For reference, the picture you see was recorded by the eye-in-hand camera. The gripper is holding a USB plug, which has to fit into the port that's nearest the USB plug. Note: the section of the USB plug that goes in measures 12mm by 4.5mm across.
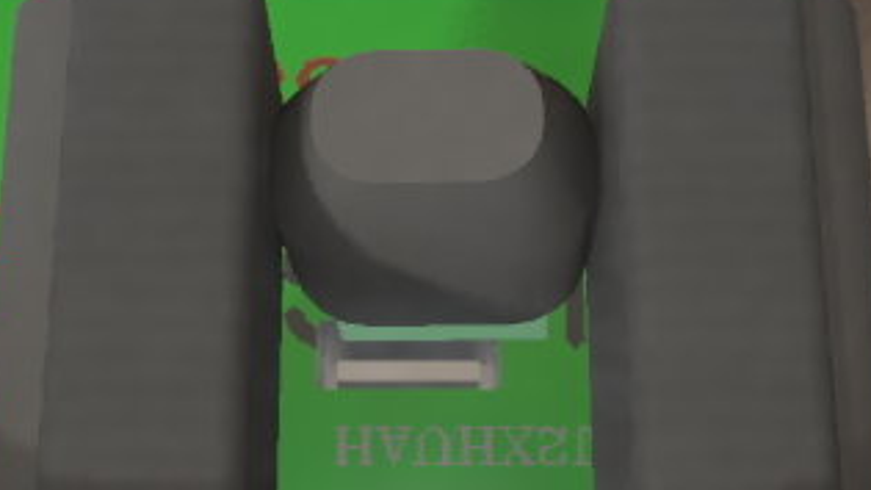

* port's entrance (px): (408, 354)
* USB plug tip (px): (445, 303)
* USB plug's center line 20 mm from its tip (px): (434, 191)
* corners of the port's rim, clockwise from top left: (317, 319), (499, 319), (500, 389), (315, 389)
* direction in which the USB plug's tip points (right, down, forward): [0.04, 0.37, 0.93]
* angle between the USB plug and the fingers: 89°

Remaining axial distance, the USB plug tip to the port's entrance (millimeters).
Unclear from nearly end-on: about 8 to 22 mm. A look from the side would help.
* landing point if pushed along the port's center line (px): (441, 379)

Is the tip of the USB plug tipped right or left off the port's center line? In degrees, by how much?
2° right

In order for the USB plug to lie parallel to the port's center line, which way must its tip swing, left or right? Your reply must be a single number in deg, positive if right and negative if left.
-2

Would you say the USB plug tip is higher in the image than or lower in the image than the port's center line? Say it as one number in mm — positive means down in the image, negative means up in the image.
1.7

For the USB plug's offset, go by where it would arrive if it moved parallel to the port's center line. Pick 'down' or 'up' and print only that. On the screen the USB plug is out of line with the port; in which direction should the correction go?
up
